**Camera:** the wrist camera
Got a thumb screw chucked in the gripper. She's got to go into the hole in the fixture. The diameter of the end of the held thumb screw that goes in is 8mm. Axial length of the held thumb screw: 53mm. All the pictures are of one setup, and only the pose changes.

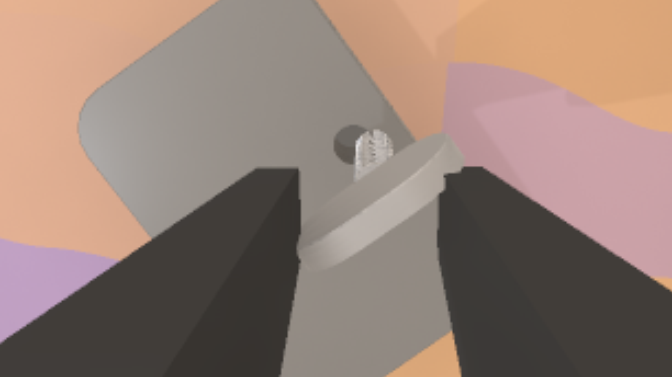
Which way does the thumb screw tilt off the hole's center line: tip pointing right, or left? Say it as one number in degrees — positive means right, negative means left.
+2

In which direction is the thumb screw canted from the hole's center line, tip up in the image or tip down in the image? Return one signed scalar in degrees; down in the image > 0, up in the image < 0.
-2

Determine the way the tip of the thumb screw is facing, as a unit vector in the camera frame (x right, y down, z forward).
[0.01, -0.17, 0.99]

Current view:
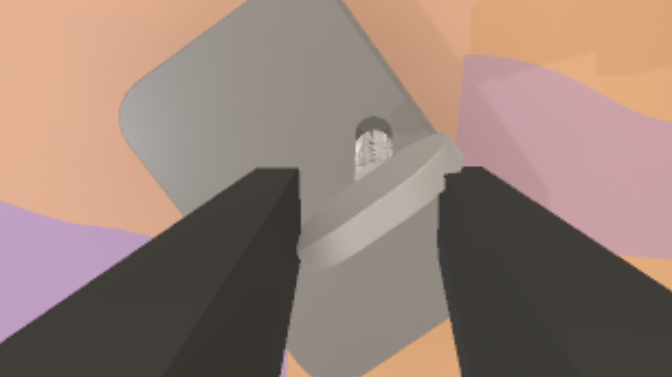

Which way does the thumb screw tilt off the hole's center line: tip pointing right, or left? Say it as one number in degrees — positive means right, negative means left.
0

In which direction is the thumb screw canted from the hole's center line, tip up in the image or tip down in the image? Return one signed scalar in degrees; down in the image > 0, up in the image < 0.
0

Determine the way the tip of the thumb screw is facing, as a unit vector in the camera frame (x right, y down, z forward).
[0.01, -0.17, 0.99]

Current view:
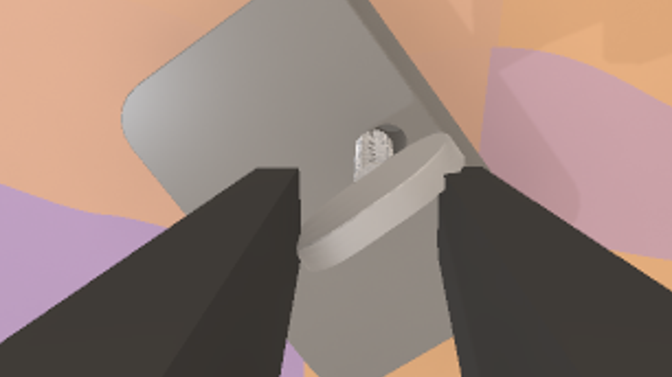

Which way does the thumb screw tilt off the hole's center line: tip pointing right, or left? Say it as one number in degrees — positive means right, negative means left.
-3

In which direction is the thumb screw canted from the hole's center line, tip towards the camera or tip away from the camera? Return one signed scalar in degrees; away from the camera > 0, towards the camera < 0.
+7

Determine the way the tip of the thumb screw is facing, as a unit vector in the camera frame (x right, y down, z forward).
[0.01, -0.17, 0.99]
